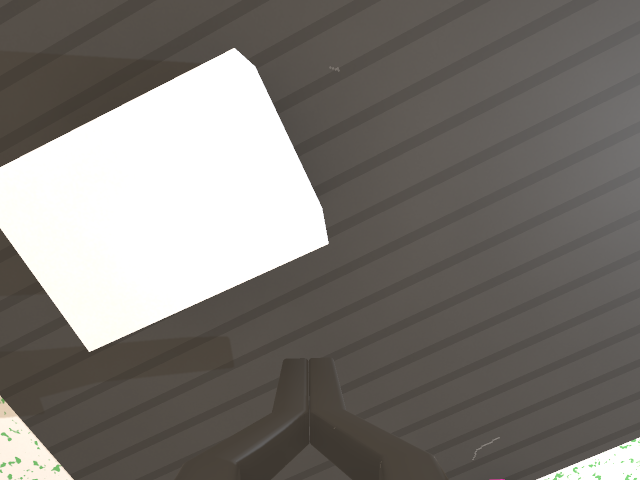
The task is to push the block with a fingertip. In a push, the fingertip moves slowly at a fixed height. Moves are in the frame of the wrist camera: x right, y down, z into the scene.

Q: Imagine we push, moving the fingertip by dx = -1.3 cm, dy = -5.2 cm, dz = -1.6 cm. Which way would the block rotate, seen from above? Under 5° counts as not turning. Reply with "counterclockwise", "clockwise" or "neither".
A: counterclockwise
